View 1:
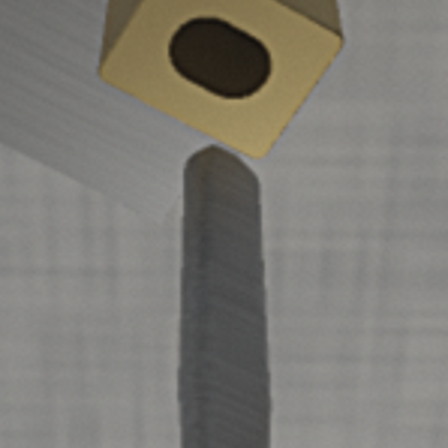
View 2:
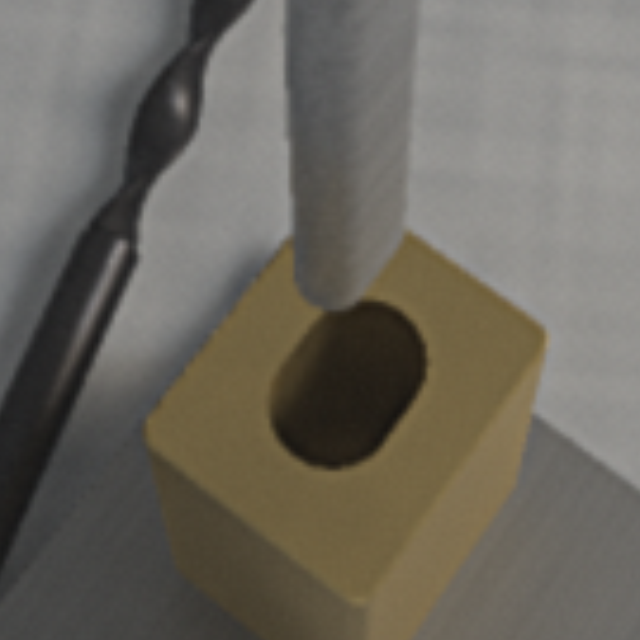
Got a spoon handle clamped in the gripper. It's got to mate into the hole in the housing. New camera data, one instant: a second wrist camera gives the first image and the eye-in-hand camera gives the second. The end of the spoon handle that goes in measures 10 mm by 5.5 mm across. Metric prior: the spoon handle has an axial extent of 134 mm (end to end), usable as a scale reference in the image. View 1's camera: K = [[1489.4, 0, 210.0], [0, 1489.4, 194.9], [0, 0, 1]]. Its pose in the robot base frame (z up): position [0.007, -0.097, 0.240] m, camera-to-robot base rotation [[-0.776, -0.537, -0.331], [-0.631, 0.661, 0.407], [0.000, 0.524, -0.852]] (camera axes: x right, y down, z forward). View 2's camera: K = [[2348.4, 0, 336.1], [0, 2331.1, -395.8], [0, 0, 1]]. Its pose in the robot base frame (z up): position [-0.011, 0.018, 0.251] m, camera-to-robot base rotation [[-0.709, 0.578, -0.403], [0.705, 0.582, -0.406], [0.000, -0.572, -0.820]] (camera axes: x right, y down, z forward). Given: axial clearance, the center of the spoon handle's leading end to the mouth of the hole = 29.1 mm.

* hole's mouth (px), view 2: [348, 382]
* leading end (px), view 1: [221, 160]
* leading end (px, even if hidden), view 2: [349, 267]
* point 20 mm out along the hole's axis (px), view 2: [349, 307]
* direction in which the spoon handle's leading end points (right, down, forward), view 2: [0.00, 0.57, 0.82]
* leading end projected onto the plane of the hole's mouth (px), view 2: [348, 382]
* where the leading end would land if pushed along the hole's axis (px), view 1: [220, 58]

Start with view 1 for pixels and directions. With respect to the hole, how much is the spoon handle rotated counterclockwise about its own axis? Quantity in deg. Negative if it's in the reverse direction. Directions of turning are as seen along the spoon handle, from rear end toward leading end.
0
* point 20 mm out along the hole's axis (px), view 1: [221, 126]
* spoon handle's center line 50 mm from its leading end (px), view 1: [224, 417]
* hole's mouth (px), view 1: [220, 58]

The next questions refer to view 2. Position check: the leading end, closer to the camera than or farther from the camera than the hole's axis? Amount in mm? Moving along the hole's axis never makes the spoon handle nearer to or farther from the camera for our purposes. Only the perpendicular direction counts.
0.0 mm
